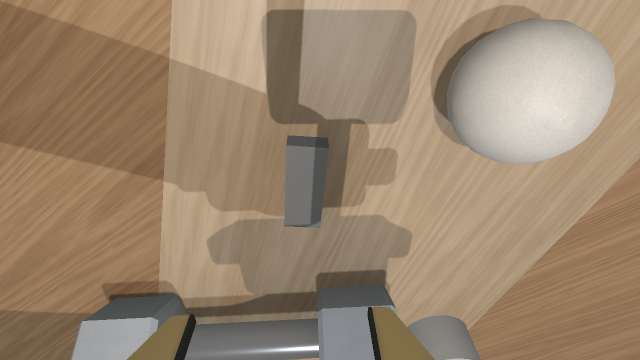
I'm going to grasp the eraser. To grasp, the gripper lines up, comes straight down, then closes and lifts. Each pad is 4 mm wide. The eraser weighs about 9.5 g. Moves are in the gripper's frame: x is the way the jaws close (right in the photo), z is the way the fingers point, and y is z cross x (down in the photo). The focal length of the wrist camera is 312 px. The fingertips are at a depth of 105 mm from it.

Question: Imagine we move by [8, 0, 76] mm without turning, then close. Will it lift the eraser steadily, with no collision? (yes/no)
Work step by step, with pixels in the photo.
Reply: Open fingertips: [253, 187] and [360, 183]
Their height above the table: 5 mm
Way in: clear.
The fingers overlap it by 6 mm from their tips.
Width at the pads: 20 mm
Once gripped, the pads press on it about 5° from head-on.
Weight: about 9.5 g
Center of mass: [304, 184], 1 mm horizontally from the middle of where it's gripped
The pads can hold that.
Answer: yes
